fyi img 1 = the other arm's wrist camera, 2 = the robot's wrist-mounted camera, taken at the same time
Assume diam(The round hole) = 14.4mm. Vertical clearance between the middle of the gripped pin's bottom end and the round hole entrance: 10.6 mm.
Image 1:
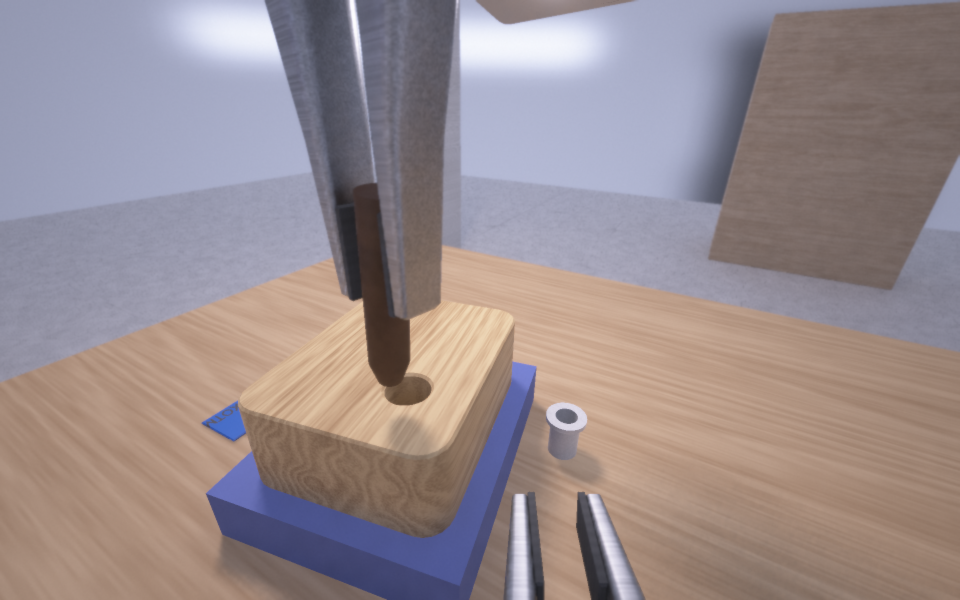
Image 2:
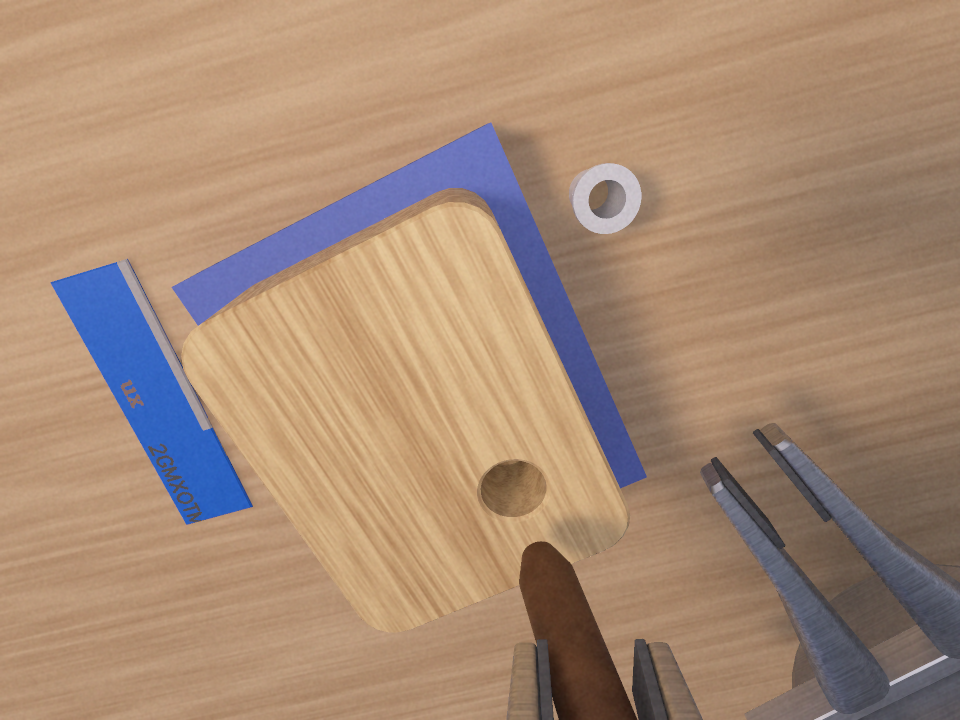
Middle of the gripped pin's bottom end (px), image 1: [390, 377]
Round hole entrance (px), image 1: [407, 388]
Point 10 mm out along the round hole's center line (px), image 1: [405, 361]
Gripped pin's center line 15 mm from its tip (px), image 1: [388, 334]
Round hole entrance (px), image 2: [513, 491]
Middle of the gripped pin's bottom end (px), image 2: [538, 555]
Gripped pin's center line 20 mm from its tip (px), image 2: [566, 632]
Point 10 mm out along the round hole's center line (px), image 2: [518, 519]
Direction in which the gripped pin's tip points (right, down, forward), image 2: [-0.15, -0.38, 0.91]
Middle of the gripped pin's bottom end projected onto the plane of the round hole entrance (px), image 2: [532, 523]
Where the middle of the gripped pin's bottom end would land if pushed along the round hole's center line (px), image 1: [393, 407]
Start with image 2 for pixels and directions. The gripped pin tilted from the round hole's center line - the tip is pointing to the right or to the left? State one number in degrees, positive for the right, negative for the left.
-6
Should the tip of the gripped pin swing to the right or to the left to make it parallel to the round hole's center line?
Right
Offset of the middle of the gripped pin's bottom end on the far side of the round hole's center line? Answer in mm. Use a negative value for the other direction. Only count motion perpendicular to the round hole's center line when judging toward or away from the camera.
+9.0
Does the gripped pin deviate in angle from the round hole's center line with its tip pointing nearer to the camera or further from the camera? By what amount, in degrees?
3 degrees nearer
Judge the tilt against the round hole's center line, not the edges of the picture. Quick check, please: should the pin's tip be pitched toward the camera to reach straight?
No
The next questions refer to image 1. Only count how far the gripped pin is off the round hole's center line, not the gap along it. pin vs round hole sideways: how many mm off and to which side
4.7 mm, left
